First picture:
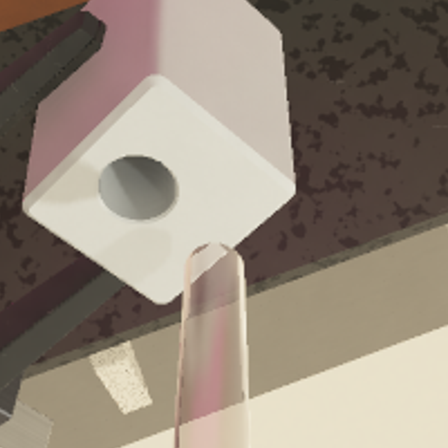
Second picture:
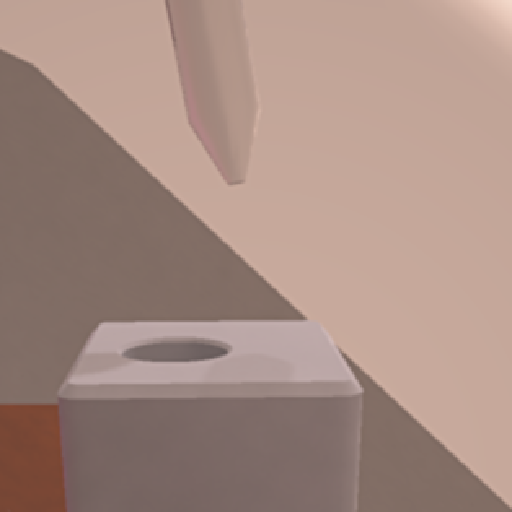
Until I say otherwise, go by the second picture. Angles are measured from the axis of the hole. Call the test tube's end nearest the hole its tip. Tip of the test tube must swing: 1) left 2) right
1

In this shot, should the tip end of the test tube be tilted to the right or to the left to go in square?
It should be tilted to the left.

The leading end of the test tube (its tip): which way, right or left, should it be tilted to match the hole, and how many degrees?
Left, 10°

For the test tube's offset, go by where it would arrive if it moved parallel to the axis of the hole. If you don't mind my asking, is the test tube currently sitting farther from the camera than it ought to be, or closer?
farther

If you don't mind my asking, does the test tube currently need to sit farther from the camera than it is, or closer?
closer

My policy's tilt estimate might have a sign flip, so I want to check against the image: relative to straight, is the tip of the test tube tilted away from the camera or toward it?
The tip is tilted toward the camera.

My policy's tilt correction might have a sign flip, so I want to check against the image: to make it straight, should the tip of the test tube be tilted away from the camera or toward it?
The tip should be tilted away from the camera.

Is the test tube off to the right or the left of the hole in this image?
The right

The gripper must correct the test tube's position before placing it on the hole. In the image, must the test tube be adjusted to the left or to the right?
To the left
